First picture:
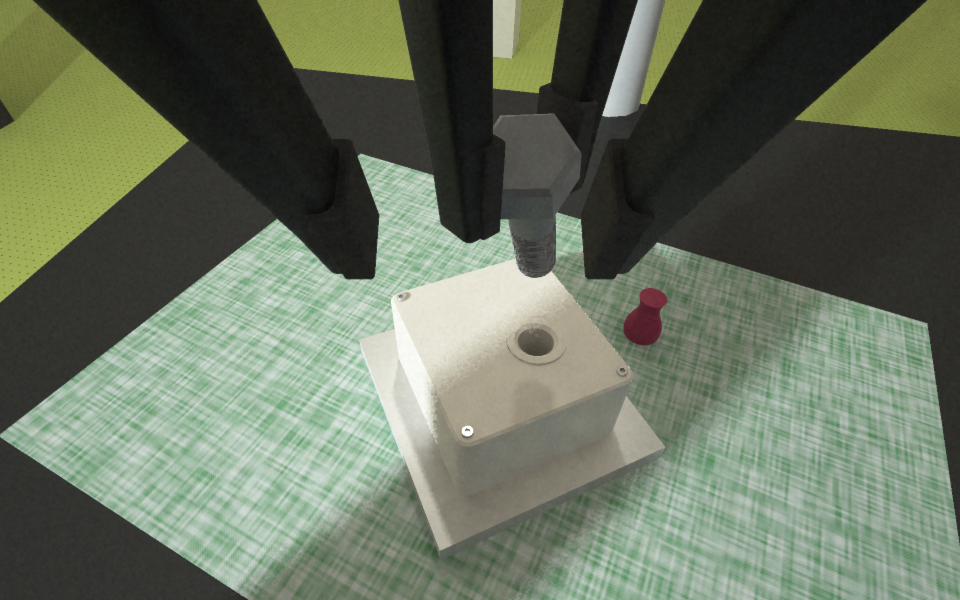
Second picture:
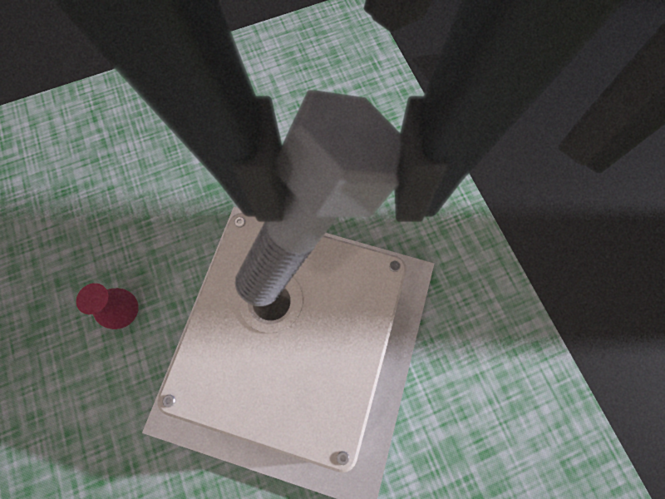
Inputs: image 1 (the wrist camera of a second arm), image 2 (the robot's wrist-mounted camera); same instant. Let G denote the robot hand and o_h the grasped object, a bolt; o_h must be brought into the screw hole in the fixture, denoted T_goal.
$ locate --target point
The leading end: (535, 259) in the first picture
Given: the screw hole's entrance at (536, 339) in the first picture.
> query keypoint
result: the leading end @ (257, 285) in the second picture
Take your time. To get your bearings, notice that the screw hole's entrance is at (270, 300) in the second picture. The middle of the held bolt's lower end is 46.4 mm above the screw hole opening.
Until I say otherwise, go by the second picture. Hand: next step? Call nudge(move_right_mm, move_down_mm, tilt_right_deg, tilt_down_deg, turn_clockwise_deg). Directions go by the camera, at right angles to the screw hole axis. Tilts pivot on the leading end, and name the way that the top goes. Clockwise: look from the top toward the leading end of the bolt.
nudge(-2.2, -4.4, -24, 13, 0)
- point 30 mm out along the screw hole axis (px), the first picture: (543, 292)
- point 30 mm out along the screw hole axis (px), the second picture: (259, 284)
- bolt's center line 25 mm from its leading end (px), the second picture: (280, 248)
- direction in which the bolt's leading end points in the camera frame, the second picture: [-0.41, 0.51, 0.76]
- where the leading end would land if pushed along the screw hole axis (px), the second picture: (275, 310)
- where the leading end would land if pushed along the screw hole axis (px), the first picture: (526, 336)
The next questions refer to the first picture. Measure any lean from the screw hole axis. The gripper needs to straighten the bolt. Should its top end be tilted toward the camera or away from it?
away
